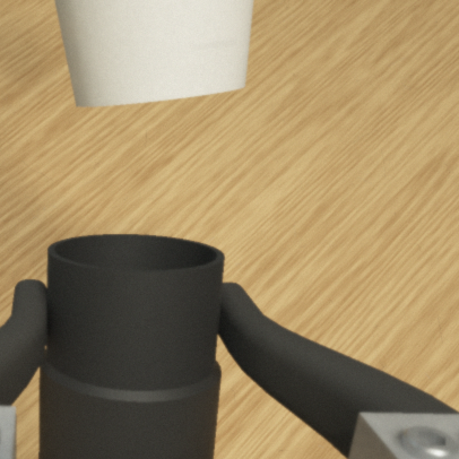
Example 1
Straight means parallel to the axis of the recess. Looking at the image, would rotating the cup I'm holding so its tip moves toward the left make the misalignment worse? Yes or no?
No

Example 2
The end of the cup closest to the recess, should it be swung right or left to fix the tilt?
It should be swung left.

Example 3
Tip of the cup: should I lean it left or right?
Left.

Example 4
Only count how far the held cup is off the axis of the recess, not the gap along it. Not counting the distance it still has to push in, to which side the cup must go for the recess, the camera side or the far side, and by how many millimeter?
To the far side, 2.7 mm.

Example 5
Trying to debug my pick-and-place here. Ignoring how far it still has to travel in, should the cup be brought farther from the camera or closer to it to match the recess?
Farther

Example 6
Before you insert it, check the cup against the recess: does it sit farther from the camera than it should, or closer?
Closer

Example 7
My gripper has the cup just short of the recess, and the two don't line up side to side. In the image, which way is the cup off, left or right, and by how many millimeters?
Right, 3.1 mm

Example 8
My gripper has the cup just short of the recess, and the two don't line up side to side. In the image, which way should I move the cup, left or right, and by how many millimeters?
Left, 3.1 mm

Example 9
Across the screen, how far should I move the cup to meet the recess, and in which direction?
3.1 mm to the left

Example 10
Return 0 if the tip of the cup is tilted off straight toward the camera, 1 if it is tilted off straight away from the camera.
1
